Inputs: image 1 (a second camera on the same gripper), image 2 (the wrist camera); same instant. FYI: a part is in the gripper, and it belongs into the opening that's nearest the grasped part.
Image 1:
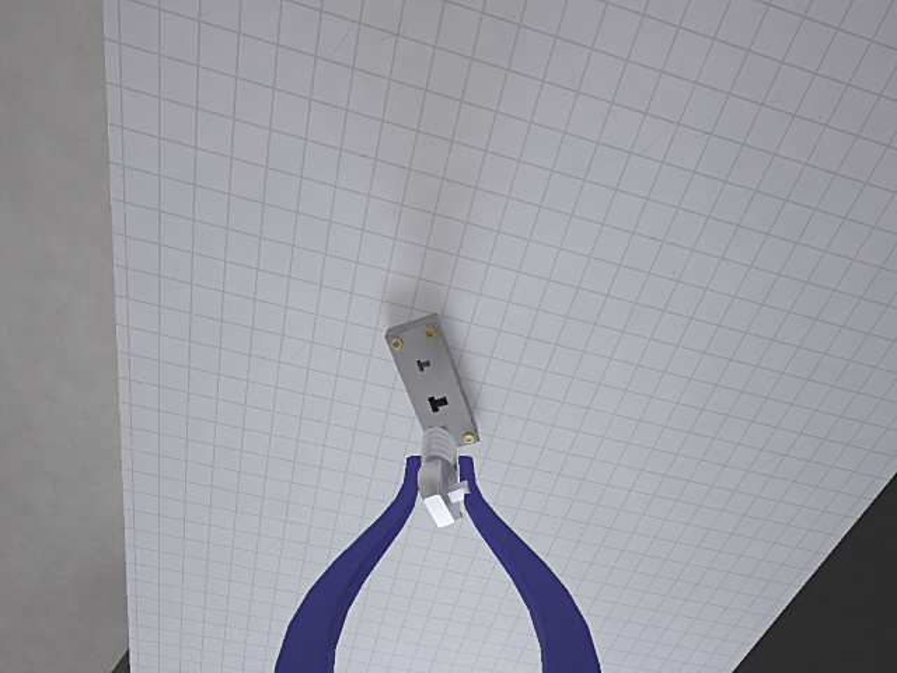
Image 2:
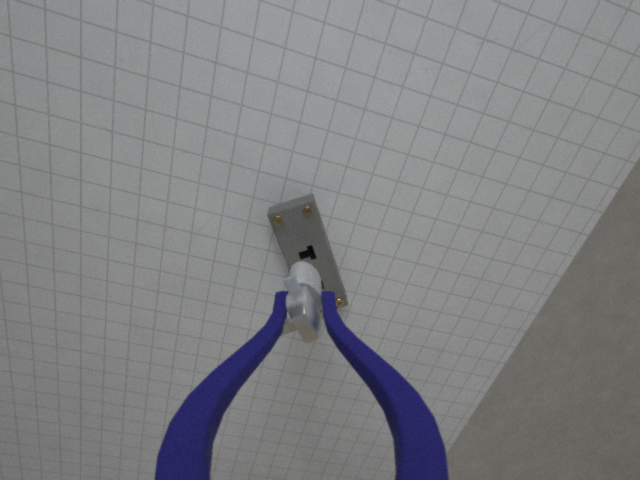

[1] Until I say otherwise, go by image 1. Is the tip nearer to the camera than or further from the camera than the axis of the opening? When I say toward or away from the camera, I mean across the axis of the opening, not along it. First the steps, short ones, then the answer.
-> Image 1: tip at (439, 430), opening at (438, 403)
Image 2: tip at (305, 267), opening at (306, 253)
Let g be the gap along the axis, d the offset away from image 1's camera, and s the offset to the right in image 1
s ≈ 0.9 mm
In image 1 it looks 14.2 mm out along the axis: 0.48 g + 0.88 d = 14.2
In image 2 it looks 7.7 mm out along the axis: 0.43 g - 0.9 d - 0.02 s = 7.7
Solving: g = 24.2 mm, d = 3.0 mm
Final answer: further
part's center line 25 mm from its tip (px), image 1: (439, 460)
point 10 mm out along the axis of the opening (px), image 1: (438, 411)
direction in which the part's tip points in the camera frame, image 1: [0.00, -0.34, 0.94]
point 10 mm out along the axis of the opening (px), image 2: (306, 260)
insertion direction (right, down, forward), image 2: [-0.04, -0.40, 0.92]
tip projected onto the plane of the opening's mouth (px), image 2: (305, 249)
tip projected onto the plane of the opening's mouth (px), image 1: (440, 407)
